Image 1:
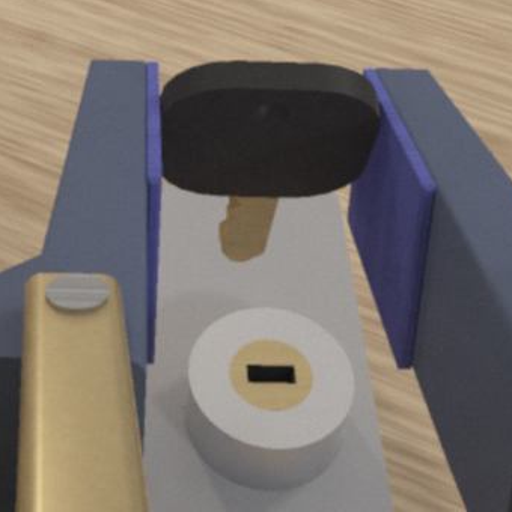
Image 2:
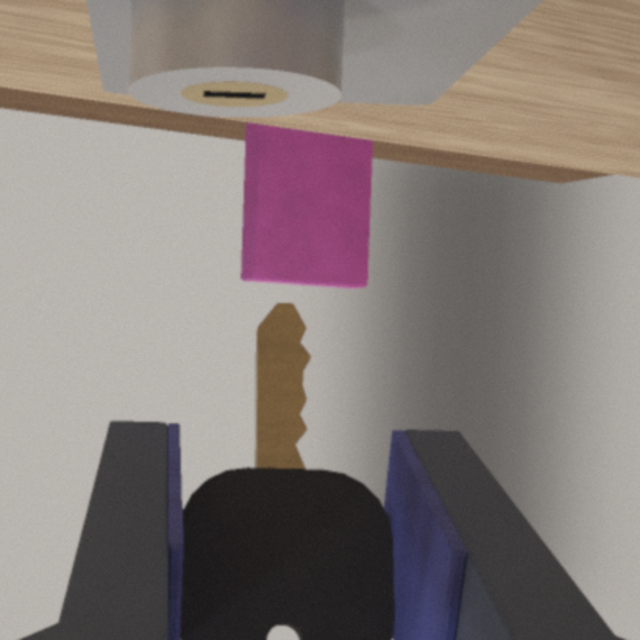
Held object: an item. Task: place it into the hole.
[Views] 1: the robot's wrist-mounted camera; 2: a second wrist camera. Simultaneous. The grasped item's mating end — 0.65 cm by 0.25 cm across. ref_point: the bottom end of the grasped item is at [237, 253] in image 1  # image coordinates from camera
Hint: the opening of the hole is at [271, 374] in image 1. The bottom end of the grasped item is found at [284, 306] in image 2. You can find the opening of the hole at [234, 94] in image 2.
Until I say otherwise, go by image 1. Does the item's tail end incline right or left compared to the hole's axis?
Right

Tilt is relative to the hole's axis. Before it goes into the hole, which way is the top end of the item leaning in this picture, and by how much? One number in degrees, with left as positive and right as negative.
-3°

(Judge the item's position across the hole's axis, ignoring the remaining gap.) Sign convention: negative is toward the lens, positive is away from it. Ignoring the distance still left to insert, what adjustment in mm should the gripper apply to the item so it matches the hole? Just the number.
-1

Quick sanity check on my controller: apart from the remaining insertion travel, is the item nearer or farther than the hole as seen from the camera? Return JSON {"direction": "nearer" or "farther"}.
{"direction": "farther"}

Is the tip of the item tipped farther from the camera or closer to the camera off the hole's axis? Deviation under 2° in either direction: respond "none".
Farther
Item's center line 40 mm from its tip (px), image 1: [273, 95]
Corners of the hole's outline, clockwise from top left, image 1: [246, 364], [294, 365], [296, 384], [247, 382]
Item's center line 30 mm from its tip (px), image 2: [283, 560]
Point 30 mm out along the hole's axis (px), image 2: [225, 354]
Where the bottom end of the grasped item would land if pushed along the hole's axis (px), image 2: [291, 100]
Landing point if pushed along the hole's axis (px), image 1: [224, 361]

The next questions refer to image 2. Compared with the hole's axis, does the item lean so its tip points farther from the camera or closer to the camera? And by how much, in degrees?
Farther, 17°

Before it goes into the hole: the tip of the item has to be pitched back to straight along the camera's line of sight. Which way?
Toward the lens
